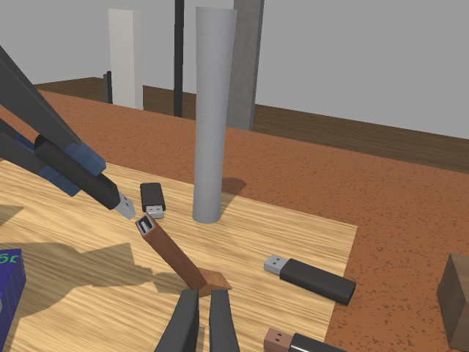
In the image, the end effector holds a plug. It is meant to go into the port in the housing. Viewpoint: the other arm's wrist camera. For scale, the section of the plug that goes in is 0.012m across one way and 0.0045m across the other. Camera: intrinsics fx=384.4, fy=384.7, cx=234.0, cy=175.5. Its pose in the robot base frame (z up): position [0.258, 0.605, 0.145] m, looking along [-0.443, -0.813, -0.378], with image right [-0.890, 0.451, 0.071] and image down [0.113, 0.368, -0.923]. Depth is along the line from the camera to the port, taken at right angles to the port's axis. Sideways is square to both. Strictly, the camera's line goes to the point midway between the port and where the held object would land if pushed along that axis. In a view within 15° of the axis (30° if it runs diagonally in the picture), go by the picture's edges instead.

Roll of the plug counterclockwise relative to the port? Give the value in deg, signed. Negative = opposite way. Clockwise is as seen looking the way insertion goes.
-7.8
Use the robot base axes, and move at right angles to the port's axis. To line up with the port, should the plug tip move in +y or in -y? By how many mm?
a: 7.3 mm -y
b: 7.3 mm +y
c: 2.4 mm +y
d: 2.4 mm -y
b
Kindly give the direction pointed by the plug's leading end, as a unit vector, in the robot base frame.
[-0.68, -0.04, -0.73]
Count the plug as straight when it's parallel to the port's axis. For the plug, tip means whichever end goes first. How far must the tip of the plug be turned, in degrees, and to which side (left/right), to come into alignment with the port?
8.2 degrees, left
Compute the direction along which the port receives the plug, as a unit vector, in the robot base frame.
[-0.57, 0.00, -0.82]
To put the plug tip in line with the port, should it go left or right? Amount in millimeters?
Right, 0.5 mm
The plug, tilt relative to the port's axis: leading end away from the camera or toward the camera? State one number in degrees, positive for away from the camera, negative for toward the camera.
1.5
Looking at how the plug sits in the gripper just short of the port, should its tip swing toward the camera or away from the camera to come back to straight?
Its tip should swing 1.5° toward the camera.
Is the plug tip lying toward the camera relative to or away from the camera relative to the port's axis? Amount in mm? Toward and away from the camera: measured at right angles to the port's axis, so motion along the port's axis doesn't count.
Away, 7.4 mm
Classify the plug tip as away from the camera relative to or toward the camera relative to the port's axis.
Away
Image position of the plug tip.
[131, 210]
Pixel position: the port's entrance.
[145, 224]
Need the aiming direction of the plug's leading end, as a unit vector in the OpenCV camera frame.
[0.53, 0.59, 0.61]
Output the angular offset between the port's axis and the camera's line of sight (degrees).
58.1 degrees
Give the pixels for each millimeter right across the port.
2.1
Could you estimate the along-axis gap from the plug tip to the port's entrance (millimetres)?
6.8 mm
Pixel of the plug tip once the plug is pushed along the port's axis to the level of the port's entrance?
[139, 219]
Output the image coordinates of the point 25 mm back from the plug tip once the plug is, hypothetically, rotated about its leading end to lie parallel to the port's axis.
[98, 175]
